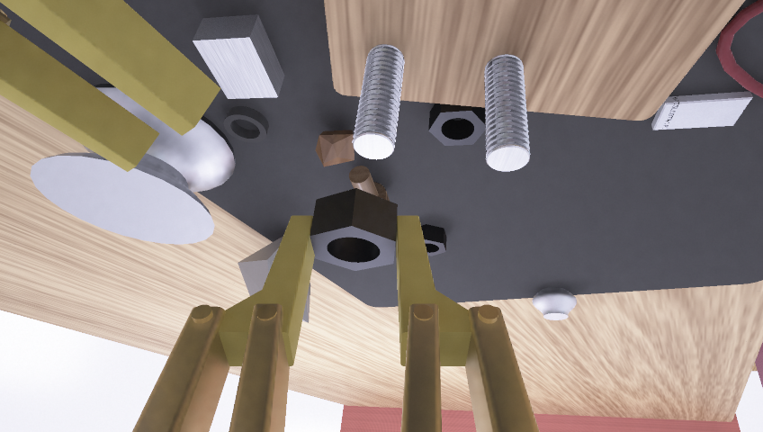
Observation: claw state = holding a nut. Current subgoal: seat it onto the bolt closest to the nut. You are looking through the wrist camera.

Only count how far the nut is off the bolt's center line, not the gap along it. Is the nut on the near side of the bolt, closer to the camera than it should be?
Yes
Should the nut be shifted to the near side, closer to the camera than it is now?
No
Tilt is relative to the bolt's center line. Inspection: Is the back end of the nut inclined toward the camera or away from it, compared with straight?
The back end is inclined 3° toward the camera.
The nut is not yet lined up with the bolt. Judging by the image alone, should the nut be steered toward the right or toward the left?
Toward the right
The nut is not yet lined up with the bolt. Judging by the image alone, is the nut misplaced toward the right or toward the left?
Toward the left
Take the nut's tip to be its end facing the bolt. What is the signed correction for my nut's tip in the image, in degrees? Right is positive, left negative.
2°
